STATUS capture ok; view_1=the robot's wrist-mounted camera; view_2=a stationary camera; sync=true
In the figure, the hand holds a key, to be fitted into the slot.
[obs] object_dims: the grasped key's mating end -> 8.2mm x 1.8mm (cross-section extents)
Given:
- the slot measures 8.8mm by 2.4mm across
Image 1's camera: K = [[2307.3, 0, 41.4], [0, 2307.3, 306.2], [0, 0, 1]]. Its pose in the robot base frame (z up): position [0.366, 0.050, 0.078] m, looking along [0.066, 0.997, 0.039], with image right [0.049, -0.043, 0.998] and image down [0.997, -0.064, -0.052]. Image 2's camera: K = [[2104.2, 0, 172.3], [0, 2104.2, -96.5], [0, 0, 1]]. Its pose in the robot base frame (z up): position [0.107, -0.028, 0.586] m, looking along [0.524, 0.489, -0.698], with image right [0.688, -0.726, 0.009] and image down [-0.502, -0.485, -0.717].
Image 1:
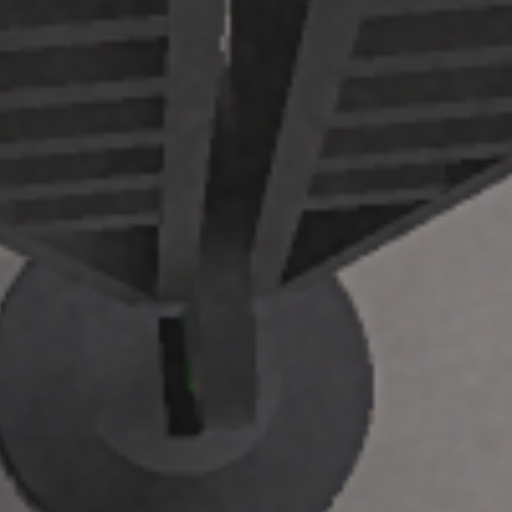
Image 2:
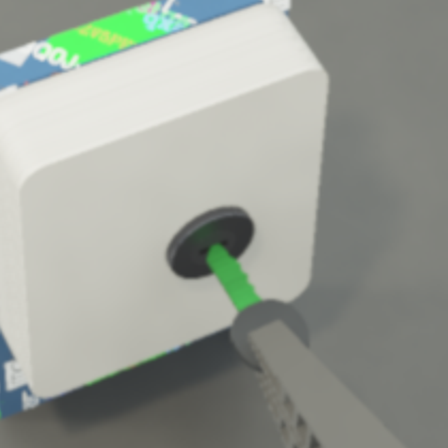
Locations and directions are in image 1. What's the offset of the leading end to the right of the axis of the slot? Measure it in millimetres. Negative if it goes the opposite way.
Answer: 1.2
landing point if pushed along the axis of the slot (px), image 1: (198, 375)

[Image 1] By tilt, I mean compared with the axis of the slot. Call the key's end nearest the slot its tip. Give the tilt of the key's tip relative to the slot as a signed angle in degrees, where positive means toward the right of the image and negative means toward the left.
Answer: +3°
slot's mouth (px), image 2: (213, 247)
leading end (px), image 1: (199, 371)
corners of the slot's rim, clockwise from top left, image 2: (199, 250), (227, 239), (227, 244), (199, 255)
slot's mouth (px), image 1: (180, 376)
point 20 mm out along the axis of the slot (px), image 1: (205, 290)
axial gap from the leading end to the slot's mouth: 0.9 mm

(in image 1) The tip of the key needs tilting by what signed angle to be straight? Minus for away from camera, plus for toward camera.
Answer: +3°
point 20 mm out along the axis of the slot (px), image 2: (245, 299)

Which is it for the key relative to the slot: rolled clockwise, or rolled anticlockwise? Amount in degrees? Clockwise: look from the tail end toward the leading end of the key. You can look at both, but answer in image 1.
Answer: anticlockwise, 1 deg
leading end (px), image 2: (214, 246)
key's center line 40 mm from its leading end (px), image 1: (214, 200)
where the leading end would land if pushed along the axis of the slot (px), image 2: (213, 244)

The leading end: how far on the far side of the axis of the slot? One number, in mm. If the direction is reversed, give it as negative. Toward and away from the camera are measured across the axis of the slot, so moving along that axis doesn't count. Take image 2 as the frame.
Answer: -1.3

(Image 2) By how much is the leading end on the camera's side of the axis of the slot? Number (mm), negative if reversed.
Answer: 1.3
